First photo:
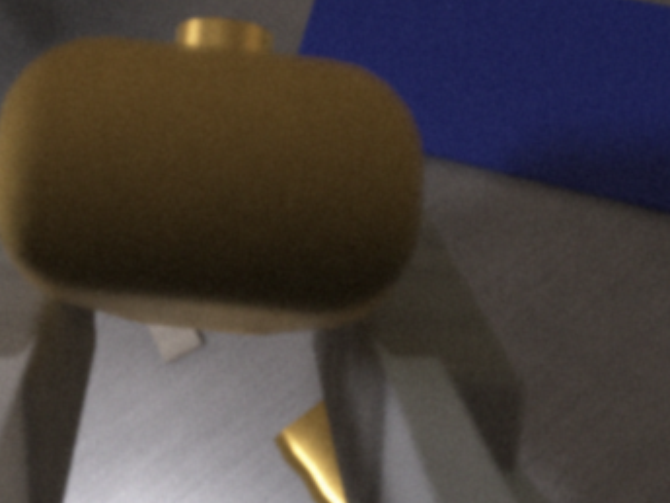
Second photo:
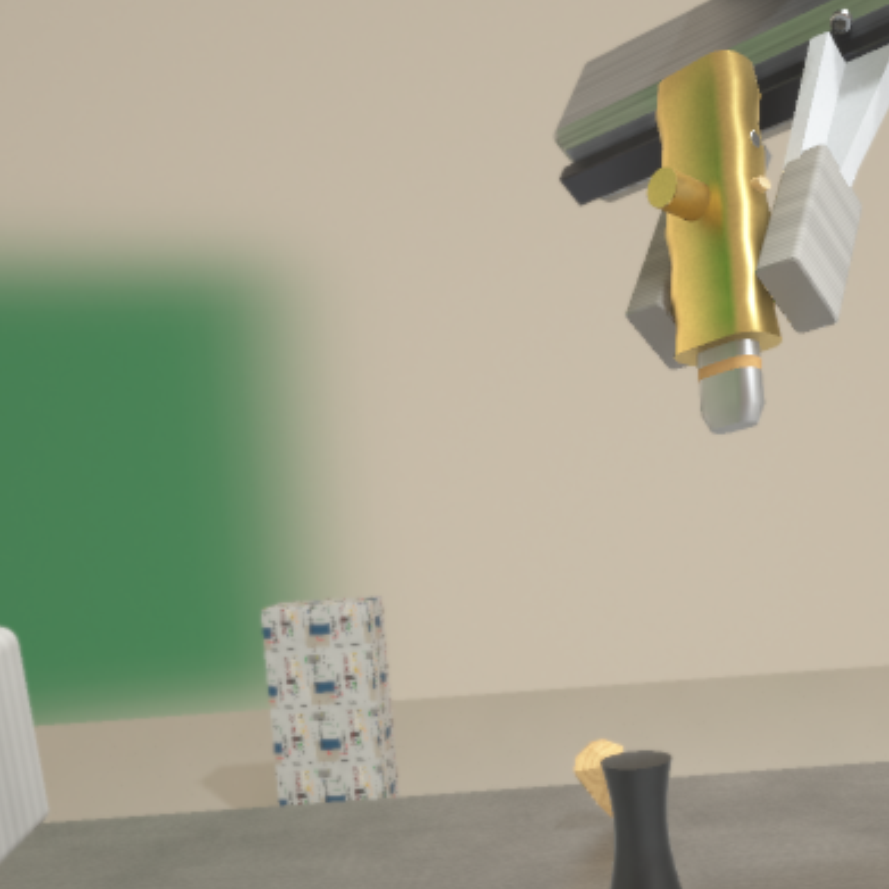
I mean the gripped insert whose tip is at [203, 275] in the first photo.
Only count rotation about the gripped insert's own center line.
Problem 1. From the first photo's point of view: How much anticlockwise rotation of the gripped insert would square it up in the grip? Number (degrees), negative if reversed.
6

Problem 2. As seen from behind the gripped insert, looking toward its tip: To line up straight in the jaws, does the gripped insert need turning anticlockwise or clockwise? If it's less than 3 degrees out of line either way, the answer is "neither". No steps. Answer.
Anticlockwise

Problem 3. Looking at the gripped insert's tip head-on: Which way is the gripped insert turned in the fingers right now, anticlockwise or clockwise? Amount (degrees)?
6 degrees anticlockwise

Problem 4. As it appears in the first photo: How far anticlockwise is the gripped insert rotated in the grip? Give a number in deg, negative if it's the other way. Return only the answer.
-6
